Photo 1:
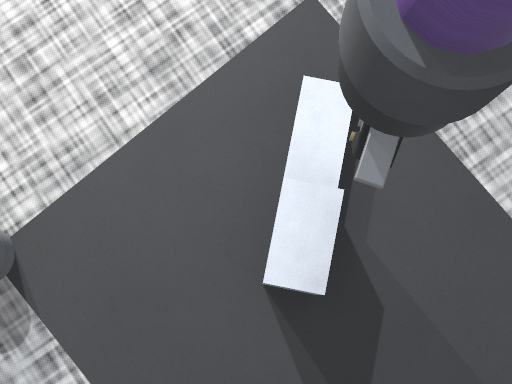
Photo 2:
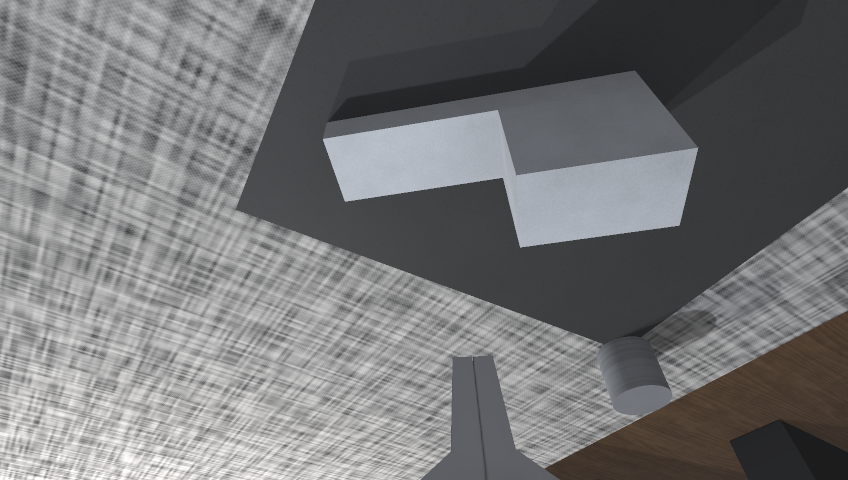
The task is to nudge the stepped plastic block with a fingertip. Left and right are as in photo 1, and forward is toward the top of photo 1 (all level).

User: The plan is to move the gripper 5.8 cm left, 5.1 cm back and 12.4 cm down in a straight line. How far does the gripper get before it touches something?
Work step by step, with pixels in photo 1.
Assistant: Path of the gripper's tip: [372, 120] to [261, 235]
Height above the table: 15.4 cm to 3.0 cm
After 10.0 cm, a finger hits the stepped plastic block at [300, 209].
Answer: About 10.0 cm
